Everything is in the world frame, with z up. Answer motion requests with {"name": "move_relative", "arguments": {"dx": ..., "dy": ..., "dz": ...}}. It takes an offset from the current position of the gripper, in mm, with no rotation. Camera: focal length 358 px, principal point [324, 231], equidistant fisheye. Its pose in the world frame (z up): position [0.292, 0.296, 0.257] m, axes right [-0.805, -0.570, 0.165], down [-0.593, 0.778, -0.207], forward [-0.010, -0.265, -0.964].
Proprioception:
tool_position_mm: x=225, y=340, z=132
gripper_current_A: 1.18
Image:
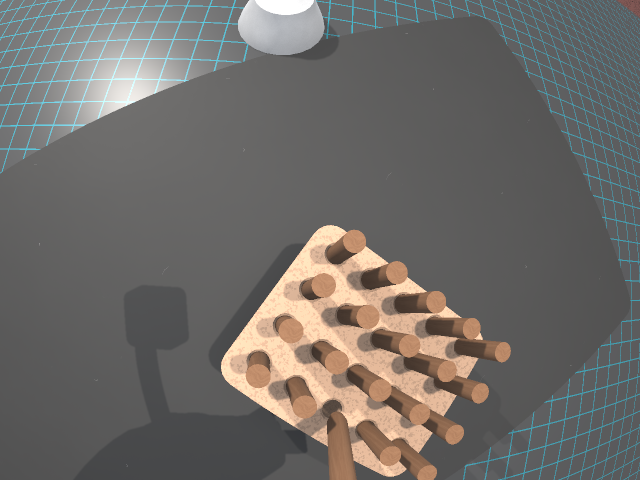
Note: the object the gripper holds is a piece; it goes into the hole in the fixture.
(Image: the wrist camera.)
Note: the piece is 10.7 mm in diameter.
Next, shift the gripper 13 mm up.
{"name": "move_relative", "arguments": {"dx": 0, "dy": 0, "dz": 13}}
